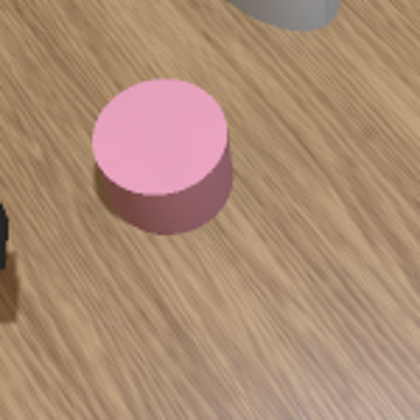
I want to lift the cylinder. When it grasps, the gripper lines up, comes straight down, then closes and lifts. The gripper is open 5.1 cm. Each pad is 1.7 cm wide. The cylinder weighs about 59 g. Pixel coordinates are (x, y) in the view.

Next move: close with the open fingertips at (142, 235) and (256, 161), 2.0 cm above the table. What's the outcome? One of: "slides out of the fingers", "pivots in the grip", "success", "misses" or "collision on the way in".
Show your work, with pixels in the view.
Way in: clear.
The fingers overlap it by 1.4 cm from their tips.
They meet a corner or a slope.
That's too steep for friction to hold.
Answer: slides out of the fingers
